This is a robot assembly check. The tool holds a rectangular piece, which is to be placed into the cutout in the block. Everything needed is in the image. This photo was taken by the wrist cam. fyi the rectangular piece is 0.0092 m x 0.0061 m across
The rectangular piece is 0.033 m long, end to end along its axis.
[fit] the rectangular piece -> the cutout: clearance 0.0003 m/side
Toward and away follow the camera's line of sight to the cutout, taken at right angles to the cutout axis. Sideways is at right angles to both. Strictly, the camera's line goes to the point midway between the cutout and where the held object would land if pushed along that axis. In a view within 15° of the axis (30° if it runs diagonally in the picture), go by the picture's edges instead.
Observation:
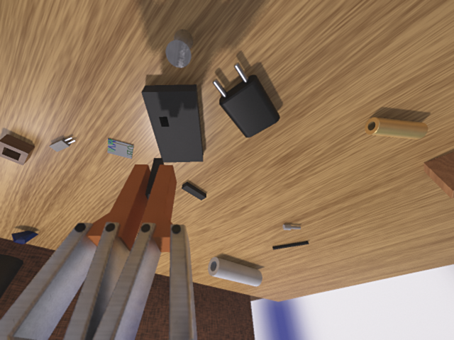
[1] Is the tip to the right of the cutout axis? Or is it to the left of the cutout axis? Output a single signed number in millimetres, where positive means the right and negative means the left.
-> 4.7

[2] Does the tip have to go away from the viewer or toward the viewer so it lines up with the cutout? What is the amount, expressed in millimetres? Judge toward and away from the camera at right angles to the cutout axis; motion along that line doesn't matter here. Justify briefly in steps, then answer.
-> Tip at (159, 162), cutout at (164, 121)
Gap along the axis ≈ 33.9 mm
Pushed straight in, it lands at (166, 135)
Its miss has a component of 12.0 px away from the viewer
Scale that way ≈ 0.94 px/mm
Offset = 12.0 / 0.94 = 12.8 mm
Answer: Toward, 12.8 mm
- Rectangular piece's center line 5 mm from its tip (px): (158, 166)
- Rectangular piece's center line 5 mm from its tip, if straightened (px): (158, 166)
